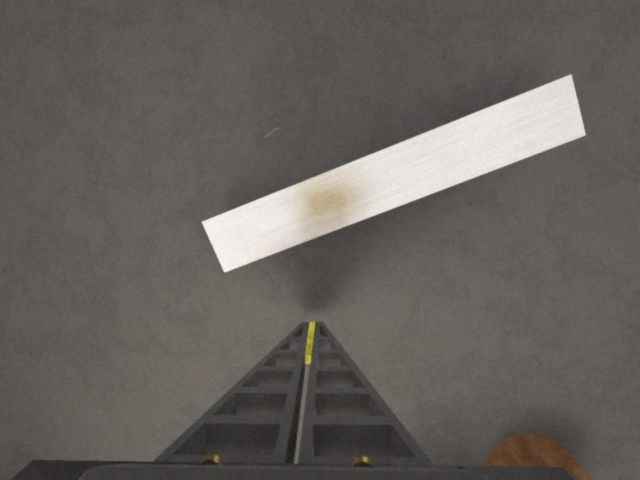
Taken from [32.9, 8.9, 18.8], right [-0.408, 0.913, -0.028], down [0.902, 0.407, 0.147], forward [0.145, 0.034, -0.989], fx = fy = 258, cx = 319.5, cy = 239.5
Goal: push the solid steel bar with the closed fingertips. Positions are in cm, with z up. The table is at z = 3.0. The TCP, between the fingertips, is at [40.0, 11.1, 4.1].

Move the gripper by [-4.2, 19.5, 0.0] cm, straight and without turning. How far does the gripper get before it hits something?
All the way
